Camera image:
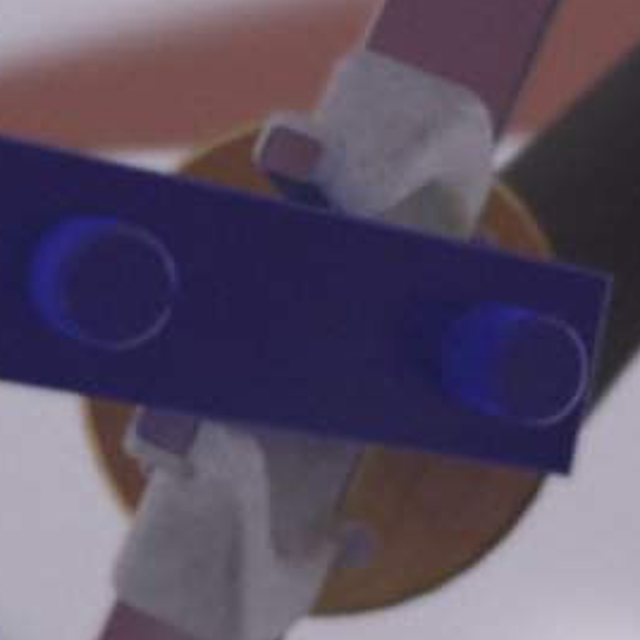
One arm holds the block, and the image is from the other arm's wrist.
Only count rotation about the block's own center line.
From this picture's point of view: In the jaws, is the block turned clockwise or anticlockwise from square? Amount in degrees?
12.6 degrees anticlockwise

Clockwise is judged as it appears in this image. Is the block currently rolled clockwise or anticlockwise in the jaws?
Anticlockwise

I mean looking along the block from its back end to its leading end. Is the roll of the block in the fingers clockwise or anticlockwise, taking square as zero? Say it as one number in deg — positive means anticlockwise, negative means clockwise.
-12.6
